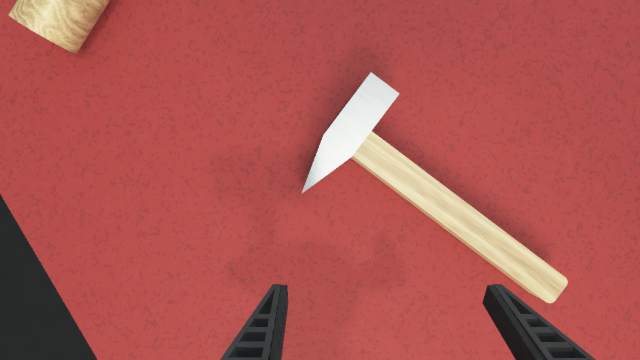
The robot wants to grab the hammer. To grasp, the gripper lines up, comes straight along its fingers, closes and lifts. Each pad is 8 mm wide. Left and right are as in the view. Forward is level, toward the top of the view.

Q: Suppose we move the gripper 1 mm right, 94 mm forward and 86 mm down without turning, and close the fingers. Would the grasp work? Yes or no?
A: No

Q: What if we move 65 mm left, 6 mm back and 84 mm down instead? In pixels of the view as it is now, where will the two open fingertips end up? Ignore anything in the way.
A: [191, 250] and [296, 250]

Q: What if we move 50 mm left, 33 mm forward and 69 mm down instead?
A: [207, 182] and [322, 182]

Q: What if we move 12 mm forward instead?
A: [288, 253] and [484, 253]

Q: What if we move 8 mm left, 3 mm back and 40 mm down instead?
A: [279, 266] and [418, 266]

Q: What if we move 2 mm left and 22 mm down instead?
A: [288, 271] and [448, 271]

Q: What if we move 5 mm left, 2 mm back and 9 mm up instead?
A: [267, 311] and [482, 311]

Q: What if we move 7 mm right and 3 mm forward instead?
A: [308, 283] and [505, 283]

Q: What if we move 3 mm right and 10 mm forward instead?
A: [298, 260] and [495, 260]
